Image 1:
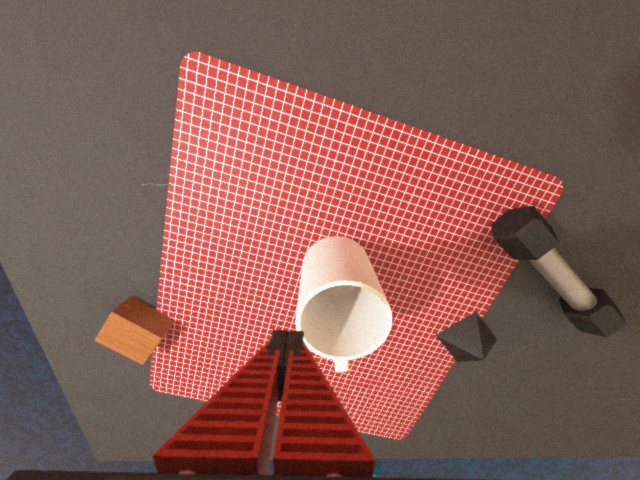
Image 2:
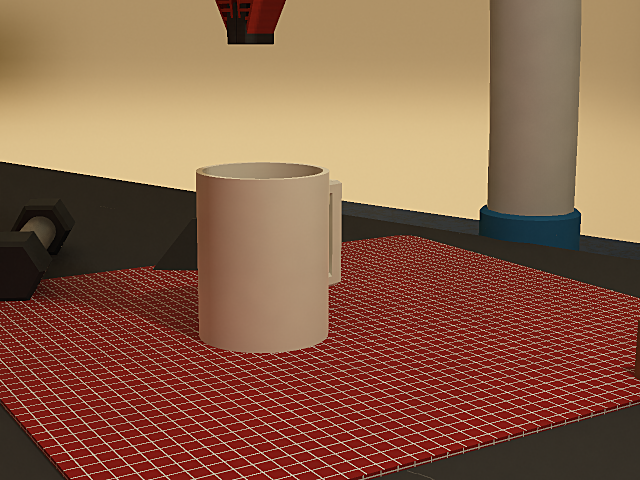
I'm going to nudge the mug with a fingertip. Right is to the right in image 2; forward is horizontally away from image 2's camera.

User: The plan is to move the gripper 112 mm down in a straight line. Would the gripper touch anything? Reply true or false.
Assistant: true
